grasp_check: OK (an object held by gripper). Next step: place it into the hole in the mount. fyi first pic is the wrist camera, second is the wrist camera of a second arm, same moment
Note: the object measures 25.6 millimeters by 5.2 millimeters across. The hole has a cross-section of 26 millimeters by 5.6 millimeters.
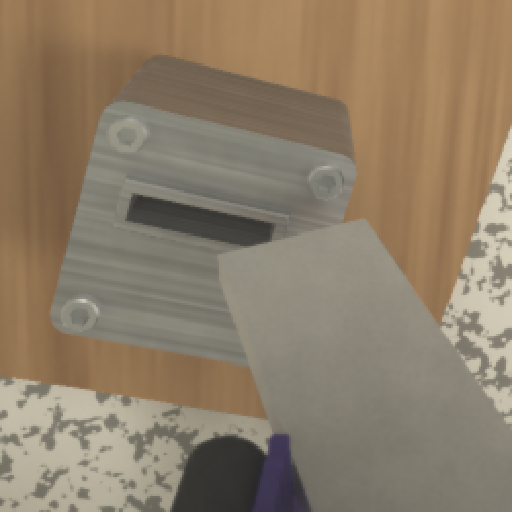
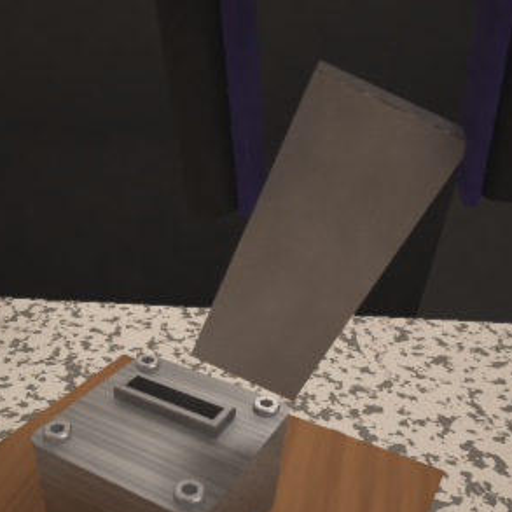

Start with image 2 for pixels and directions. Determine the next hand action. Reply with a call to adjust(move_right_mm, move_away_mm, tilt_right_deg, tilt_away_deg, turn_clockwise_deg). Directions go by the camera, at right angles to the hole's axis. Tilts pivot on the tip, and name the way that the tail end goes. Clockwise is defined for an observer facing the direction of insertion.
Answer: adjust(-16.5, 3.7, -17, 12, 17)

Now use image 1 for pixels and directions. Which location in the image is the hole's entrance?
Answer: (201, 222)

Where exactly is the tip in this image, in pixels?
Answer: (294, 247)

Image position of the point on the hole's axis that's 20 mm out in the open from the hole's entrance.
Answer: (182, 284)

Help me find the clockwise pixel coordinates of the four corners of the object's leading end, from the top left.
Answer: (218, 253), (364, 217), (363, 242), (219, 280)

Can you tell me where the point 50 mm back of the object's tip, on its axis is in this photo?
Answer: (426, 502)

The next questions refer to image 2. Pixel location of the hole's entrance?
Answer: (173, 396)

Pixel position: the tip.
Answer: (243, 371)

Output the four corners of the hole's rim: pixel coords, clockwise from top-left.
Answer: (124, 385), (137, 375), (224, 408), (213, 420)

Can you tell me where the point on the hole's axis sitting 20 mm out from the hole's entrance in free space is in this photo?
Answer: (173, 324)

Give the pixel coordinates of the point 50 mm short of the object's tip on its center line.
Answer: (356, 169)

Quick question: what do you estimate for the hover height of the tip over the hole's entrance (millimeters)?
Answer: 11 mm

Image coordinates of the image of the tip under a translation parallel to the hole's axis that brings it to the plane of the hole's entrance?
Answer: (240, 408)

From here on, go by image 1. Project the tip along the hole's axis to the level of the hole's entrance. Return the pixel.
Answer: (296, 218)
